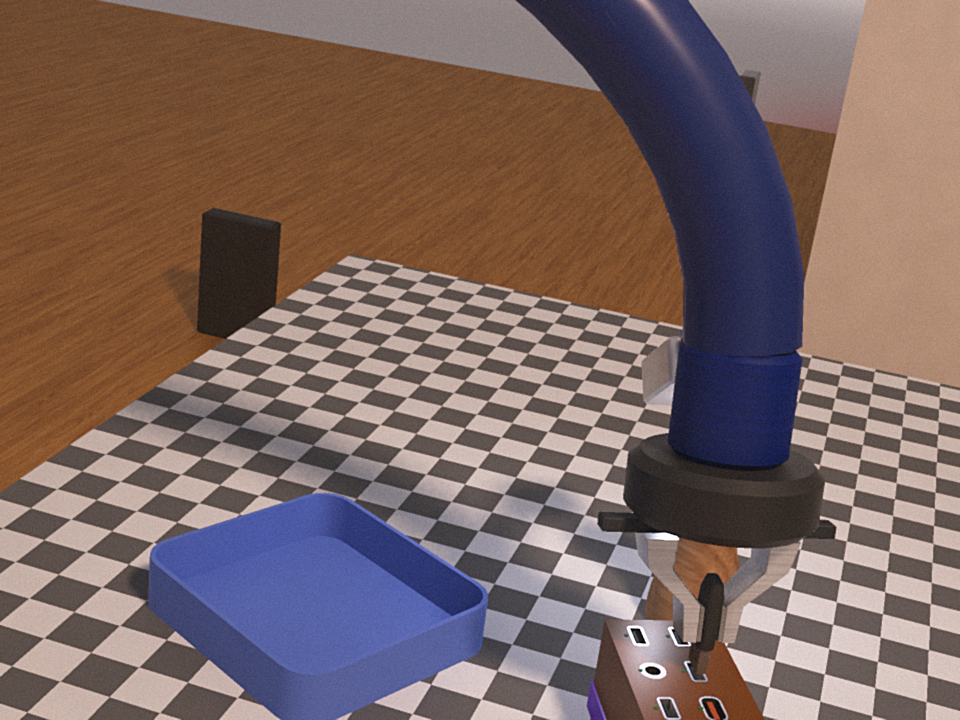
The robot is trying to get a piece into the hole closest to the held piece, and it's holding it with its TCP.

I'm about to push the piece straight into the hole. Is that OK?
Yes. It's lined up and straight, so push it straight in.

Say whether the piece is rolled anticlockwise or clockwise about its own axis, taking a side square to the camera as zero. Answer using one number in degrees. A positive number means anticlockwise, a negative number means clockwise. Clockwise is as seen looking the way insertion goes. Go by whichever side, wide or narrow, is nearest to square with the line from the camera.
23

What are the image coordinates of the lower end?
(696, 666)

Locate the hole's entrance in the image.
(695, 671)

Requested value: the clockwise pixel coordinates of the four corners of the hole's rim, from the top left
(685, 662), (697, 662), (706, 680), (694, 680)

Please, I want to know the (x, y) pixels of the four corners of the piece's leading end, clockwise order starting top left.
(687, 657), (698, 657), (706, 674), (695, 674)

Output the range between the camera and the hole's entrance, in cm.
62.2 cm

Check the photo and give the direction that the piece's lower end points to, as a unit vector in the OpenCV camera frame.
[-0.12, 0.92, 0.38]

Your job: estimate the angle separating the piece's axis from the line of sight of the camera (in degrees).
57

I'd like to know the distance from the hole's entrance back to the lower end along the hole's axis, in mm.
2.6

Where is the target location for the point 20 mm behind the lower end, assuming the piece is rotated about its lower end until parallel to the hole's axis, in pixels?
(705, 626)

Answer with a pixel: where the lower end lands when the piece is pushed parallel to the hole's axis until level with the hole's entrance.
(695, 671)
